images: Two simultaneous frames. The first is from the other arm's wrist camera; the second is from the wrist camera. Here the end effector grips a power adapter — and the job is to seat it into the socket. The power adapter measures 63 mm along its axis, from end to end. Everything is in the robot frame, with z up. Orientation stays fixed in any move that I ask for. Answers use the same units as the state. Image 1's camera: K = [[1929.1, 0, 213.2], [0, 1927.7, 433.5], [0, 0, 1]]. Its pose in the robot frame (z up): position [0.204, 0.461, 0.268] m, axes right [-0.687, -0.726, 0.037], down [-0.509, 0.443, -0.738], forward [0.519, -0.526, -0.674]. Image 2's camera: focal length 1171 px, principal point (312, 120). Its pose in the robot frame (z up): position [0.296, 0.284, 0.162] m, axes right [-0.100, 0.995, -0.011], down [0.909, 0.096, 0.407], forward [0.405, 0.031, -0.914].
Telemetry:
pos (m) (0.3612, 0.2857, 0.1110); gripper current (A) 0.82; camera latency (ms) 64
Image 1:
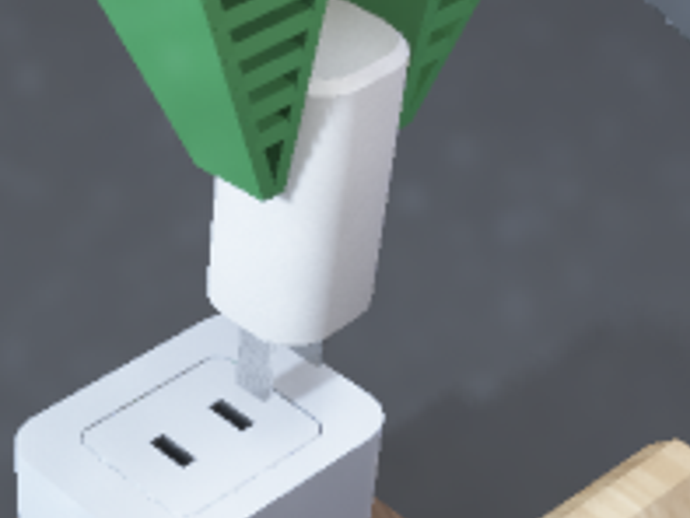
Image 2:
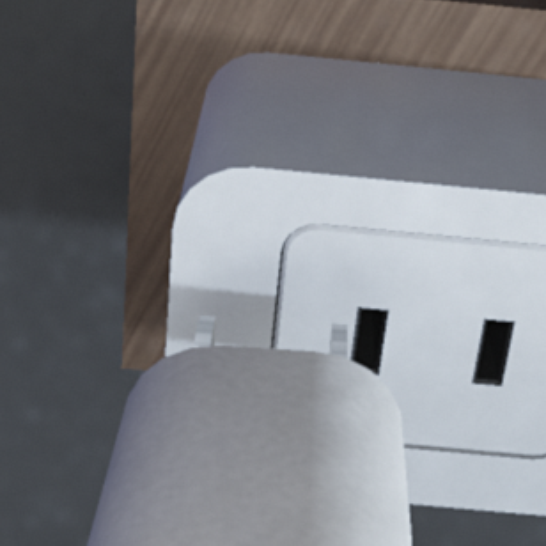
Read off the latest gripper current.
0.82 A
